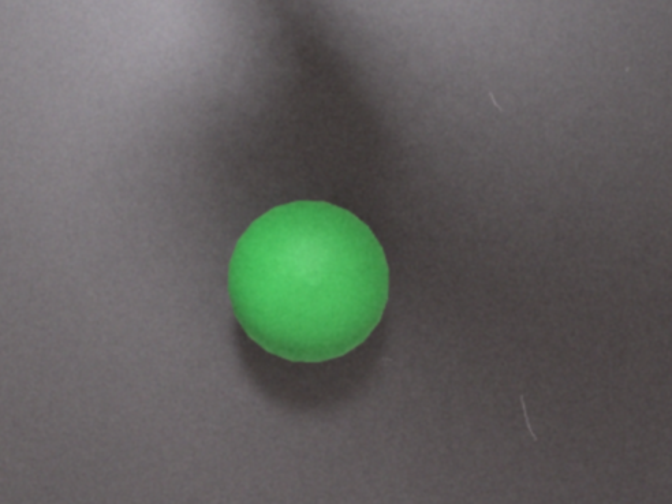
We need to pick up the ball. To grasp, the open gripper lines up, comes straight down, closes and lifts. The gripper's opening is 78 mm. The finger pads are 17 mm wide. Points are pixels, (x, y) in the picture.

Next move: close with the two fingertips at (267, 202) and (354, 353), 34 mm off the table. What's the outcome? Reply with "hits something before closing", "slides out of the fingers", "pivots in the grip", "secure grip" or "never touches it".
secure grip
